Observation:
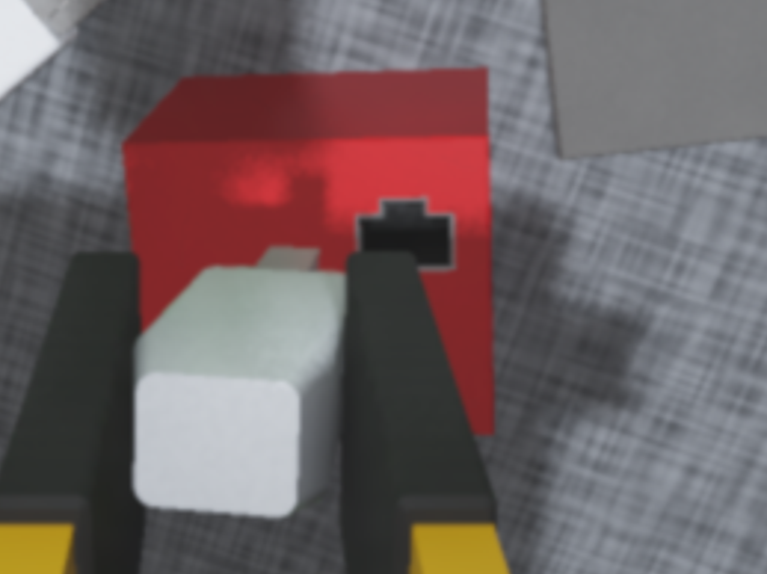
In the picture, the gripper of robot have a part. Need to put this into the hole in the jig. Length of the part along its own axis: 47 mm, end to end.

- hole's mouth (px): x=405, y=241
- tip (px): x=293, y=300
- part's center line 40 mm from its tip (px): x=232, y=414
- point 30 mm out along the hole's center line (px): x=390, y=334
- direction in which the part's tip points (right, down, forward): [0.15, -0.10, 0.98]
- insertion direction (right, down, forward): [0.17, -0.29, 0.94]
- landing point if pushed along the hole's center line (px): x=336, y=175
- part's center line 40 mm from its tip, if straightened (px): x=220, y=510

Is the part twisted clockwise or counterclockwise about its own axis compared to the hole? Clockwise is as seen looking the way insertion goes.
clockwise

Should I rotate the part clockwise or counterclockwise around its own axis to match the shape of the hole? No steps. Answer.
counterclockwise

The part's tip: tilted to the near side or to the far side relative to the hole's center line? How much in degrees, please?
far side, 11°

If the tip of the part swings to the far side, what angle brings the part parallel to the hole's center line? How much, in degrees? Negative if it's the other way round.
-11

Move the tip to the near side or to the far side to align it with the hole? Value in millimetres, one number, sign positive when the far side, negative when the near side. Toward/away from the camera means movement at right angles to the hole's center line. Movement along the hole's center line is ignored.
6.8
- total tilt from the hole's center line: 11°
